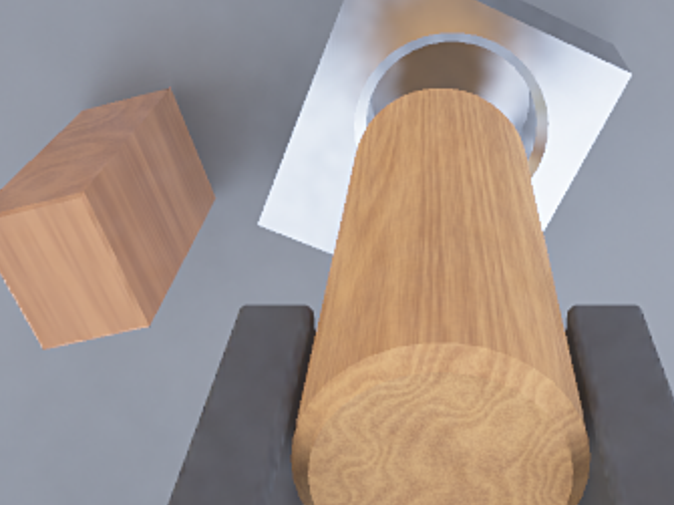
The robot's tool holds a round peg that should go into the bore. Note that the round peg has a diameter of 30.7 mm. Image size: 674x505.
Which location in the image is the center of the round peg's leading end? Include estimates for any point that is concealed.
(440, 169)
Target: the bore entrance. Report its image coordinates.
(451, 131)
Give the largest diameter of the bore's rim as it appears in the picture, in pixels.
172 px
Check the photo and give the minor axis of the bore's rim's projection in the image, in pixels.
165 px
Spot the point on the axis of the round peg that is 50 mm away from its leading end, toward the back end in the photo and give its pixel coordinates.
(440, 312)
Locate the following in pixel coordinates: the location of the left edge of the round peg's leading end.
(366, 170)
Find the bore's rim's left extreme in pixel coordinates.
(365, 133)
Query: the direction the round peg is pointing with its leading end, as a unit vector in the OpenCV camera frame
[0.00, -0.52, 0.85]
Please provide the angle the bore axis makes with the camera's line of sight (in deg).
20°
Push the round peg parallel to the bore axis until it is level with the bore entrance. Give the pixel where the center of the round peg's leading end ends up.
(440, 150)
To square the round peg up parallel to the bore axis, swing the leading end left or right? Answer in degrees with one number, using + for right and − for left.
0
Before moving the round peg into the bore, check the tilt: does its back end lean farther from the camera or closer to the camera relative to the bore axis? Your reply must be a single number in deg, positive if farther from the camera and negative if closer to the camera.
0
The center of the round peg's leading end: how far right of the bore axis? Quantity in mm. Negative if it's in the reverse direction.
-2.1
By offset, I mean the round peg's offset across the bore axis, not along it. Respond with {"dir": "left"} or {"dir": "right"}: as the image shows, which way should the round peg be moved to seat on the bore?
{"dir": "right"}
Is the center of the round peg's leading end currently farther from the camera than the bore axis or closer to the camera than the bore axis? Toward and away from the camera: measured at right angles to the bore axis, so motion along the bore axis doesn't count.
Farther
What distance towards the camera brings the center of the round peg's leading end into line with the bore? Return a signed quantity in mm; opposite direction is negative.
3.7
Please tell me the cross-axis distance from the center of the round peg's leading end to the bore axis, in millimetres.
4.3 mm
